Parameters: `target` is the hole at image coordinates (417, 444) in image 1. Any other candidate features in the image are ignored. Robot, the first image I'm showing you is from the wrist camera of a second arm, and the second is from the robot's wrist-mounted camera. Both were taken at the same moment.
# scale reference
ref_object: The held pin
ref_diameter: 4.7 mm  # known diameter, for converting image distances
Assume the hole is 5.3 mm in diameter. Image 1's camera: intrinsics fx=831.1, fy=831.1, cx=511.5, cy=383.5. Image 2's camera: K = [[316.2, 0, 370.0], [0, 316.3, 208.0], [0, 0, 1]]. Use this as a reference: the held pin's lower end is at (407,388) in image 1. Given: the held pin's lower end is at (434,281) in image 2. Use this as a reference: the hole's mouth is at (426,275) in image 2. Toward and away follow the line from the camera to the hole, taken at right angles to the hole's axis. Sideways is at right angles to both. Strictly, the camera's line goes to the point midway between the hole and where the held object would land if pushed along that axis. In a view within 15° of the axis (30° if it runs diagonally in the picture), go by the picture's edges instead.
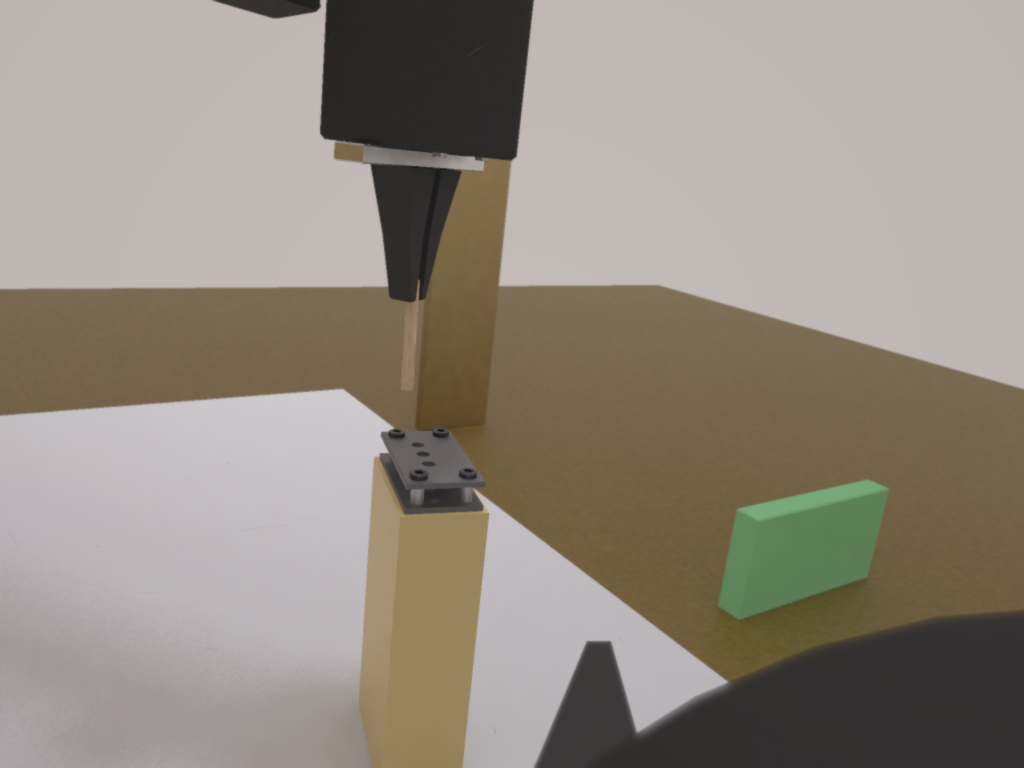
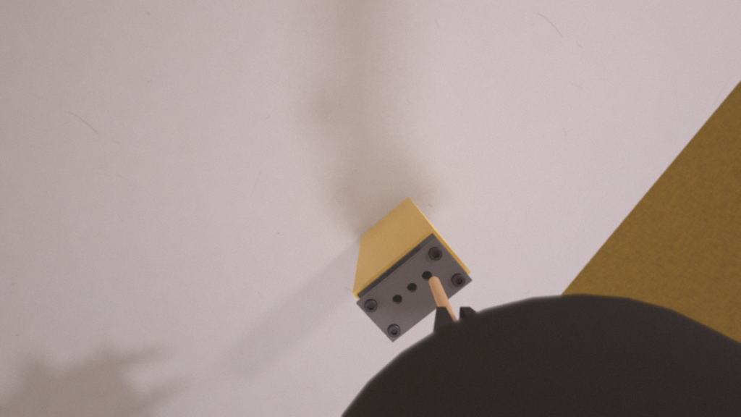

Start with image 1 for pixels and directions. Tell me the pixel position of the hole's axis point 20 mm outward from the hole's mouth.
(421,397)

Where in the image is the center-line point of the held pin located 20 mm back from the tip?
(409,340)

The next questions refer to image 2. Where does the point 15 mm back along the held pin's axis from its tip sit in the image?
(440,296)

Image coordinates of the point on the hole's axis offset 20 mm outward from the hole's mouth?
(434,292)

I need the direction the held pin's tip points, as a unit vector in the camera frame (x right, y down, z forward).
[0.04, -0.17, 0.98]

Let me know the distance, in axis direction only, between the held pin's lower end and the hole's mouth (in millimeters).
22.5

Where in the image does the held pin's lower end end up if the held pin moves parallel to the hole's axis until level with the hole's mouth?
(425,264)

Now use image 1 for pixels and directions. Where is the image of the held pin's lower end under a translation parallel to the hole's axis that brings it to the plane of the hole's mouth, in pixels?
(403,441)

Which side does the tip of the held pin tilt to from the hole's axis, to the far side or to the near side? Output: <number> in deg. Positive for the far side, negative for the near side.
+1

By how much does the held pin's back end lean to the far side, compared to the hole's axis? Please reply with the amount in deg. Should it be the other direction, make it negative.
-1

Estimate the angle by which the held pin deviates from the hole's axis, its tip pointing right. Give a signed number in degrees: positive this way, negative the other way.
+1

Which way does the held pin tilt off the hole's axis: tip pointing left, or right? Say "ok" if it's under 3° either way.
ok

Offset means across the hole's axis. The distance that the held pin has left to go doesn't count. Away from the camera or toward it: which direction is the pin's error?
Away from the camera.

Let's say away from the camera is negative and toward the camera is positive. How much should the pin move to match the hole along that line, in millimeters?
+2.3 mm

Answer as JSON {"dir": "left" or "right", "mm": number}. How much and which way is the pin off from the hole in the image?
{"dir": "left", "mm": 5.9}
